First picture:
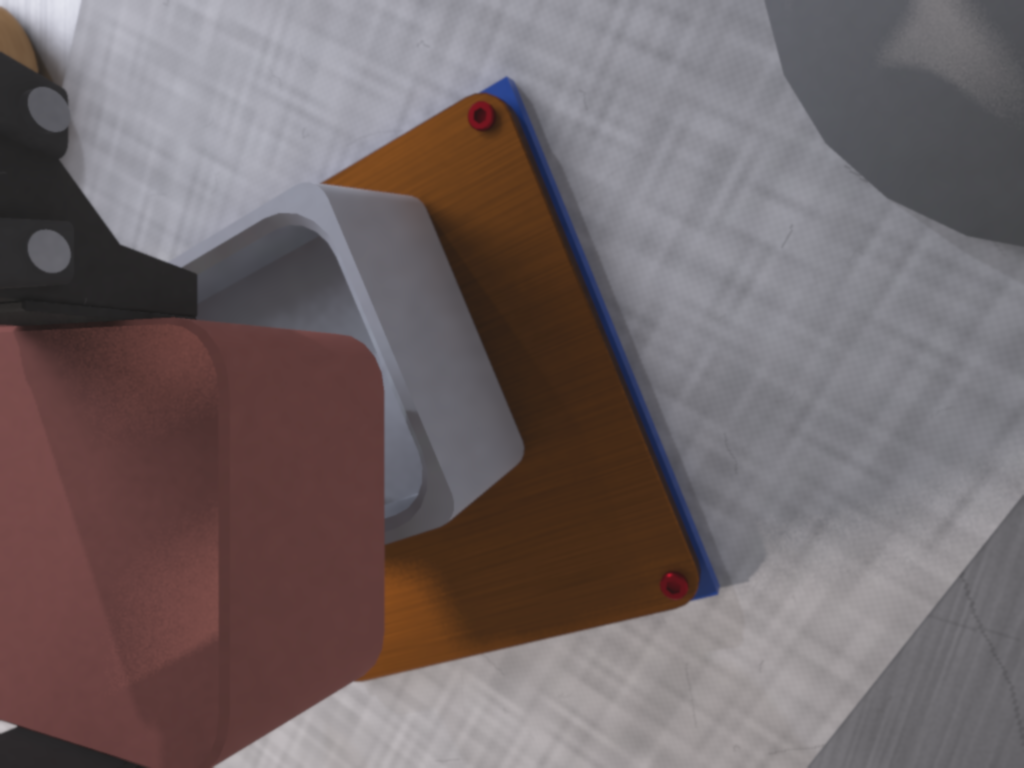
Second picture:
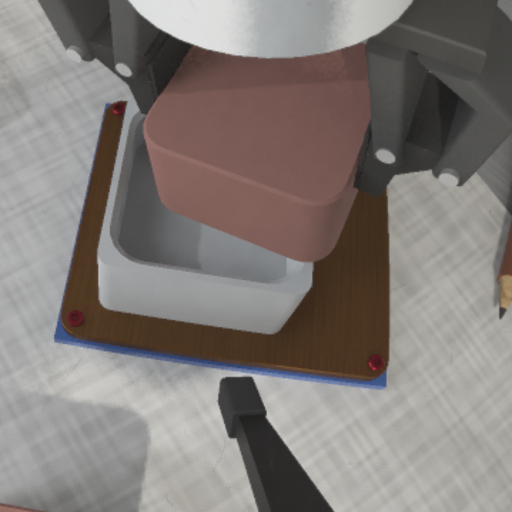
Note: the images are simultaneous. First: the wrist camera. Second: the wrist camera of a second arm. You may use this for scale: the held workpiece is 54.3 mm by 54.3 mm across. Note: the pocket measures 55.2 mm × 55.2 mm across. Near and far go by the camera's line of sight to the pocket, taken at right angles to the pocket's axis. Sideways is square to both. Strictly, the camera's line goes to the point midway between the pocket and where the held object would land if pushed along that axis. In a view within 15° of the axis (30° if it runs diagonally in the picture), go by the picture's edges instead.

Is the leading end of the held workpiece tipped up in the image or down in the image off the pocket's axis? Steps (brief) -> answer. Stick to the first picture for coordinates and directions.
Leading end at (252, 498)
30 mm back along its center line: (81, 531)
If it were straight, that would be at (96, 573)
The difference has a component of 44.1 px up in the image
At about 7.68 px/mm, that's 44.1 / 7.68 = 5.7 mm
Its tail end leans asin(5.7 / 30) = 11° that way, so its leading end points down in the image
=> Down
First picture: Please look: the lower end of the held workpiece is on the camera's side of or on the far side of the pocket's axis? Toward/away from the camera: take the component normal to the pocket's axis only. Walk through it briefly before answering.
The first picture: leading end at (252, 498), pocket at (255, 408)
The second picture: leading end at (270, 162), pocket at (215, 186)
Let g be the gap along the axis, d the offset away from the first picture's camera, and s the offset downward in the first picture
s ≈ 14.6 mm
In the first picture it looks 5.0 mm out along the axis: 0.67 g + 0.74 d - 0.06 s = 5.0
In the second picture it looks 11.4 mm out along the axis: 0.53 g - 0.84 d + 0.1 s = 11.4
Solving: g = 12.9 mm, d = -3.7 mm
=> Camera's side
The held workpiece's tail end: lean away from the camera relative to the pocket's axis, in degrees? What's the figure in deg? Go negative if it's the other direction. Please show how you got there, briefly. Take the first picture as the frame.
If it were straight, the held workpiece would be seen about 44° from end-on
It's seen about 45° from end-on
Its tail end leans 45 - 44 = 1° away from the camera, so its leading end points towards the camera
=> 1
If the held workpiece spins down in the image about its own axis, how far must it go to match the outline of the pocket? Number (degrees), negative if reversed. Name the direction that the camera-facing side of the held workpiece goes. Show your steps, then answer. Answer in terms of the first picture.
Across its leading end, its midline runs from (252, 654) to (252, 342)
Matched to the pocket, that would run from (294, 653) to (213, 352)
So it's rolled about 20° down in the image
=> -20
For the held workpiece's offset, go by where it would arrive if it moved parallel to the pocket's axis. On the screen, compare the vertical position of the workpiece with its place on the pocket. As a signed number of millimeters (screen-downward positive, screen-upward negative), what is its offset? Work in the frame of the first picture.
+14.6 mm
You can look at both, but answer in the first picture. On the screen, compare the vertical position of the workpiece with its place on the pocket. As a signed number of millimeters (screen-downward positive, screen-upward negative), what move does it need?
-14.6 mm
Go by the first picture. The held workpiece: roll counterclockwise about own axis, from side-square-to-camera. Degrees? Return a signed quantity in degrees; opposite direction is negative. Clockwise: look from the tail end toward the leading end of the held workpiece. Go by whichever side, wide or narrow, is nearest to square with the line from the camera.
-12
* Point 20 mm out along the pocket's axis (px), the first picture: (171, 434)
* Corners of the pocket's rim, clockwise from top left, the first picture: (101, 326), (308, 205), (433, 503), (211, 579)
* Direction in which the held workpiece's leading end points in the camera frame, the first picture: [0.42, 0.00, 0.91]
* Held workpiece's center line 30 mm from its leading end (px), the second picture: (271, 97)
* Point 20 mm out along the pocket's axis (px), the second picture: (224, 150)
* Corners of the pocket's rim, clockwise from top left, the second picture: (139, 103), (303, 129), (298, 281), (111, 253)
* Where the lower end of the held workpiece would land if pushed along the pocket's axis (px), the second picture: (262, 184)
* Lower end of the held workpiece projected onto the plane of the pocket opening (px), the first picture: (299, 475)
